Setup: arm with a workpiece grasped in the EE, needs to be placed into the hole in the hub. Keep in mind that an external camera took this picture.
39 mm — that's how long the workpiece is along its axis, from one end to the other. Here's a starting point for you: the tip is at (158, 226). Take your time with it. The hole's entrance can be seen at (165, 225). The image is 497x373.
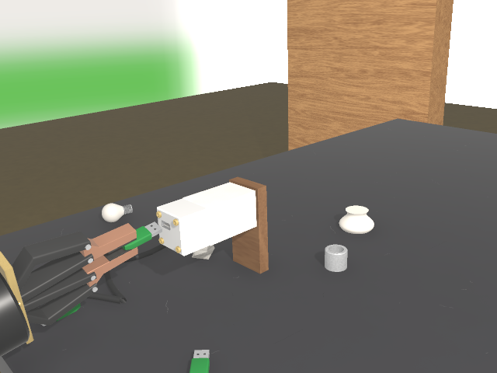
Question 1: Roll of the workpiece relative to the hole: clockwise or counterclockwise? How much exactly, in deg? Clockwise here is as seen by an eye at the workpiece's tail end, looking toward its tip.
Can't tell exactly from this view: probably between 43.0° clockwise and 7.0° clockwise. A closer look or another angle would help.
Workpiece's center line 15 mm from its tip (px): (144, 233)
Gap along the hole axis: 6.8 mm
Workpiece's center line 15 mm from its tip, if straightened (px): (144, 231)
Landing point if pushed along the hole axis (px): (164, 224)
